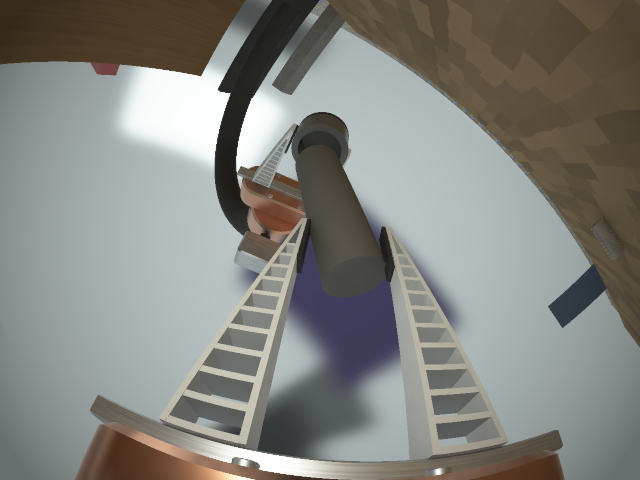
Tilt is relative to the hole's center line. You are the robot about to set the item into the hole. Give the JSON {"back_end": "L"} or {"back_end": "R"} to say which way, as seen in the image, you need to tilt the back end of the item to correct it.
{"back_end": "L"}

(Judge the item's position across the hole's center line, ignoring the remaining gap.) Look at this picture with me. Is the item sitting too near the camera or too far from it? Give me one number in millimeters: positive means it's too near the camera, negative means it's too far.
-4.5 mm

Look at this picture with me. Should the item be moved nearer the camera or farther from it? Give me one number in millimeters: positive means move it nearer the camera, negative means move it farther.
+4.5 mm
